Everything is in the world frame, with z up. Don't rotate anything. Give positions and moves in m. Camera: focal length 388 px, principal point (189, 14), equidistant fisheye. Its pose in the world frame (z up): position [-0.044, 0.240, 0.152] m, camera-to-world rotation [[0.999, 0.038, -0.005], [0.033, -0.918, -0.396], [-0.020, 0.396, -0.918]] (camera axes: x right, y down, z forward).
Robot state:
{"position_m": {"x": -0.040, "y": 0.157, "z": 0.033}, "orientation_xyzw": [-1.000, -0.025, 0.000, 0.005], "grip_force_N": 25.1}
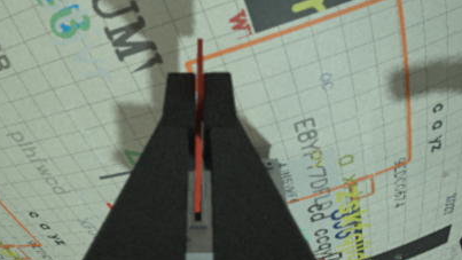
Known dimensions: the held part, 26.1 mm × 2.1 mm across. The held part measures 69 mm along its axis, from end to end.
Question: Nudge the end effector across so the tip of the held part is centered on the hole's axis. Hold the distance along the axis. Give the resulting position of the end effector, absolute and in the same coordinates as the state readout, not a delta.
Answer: {"x": -0.040, "y": 0.157, "z": 0.033}

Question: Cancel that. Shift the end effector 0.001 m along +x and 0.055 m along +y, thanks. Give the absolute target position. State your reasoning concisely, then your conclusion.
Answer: Now at {"x": -0.040, "y": 0.157, "z": 0.033}
Move by {"x": 0.001, "y": 0.055, "z": 0.000}
x: -0.040 + 0.001 = -0.039
y: 0.157 + 0.055 = 0.212
z: 0.033 + 0.000 = 0.033
Answer: {"x": -0.039, "y": 0.212, "z": 0.033}
